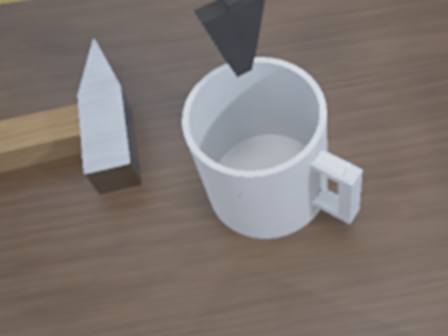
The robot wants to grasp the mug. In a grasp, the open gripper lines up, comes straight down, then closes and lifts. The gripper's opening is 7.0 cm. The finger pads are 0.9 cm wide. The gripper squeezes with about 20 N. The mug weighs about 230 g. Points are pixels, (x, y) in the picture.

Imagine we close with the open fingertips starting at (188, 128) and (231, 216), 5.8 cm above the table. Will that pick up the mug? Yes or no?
No
